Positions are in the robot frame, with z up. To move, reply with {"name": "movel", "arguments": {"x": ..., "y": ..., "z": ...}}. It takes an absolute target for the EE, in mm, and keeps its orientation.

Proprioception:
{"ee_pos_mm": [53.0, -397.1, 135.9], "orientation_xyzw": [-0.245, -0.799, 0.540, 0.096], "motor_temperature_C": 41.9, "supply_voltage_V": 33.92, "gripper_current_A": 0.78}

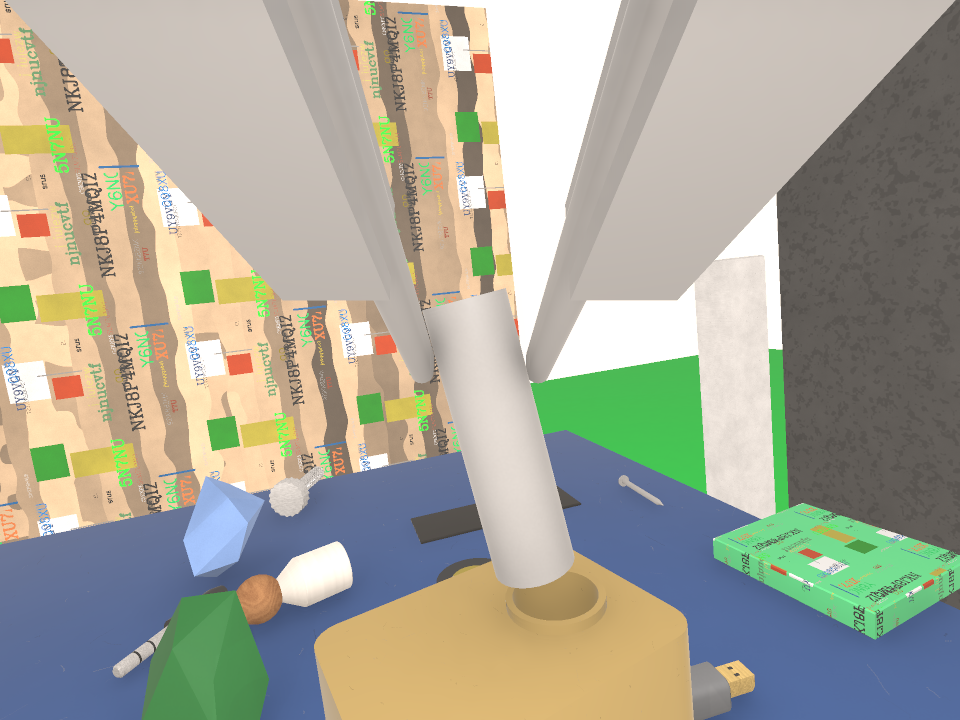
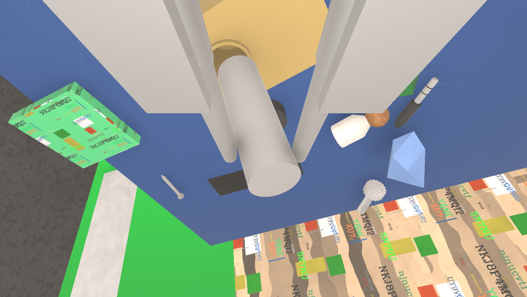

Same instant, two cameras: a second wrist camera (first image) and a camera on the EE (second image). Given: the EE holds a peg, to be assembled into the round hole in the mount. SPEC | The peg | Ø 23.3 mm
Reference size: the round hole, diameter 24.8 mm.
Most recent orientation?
[-0.245, -0.799, 0.540, 0.096]
